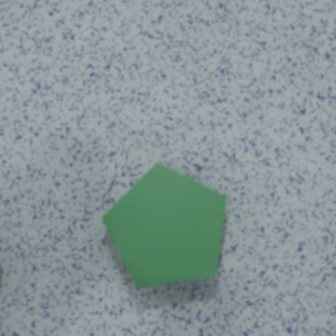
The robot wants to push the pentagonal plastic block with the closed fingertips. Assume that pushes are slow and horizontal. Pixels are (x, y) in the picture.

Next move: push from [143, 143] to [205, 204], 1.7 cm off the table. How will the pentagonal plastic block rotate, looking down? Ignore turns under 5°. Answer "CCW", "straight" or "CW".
CW
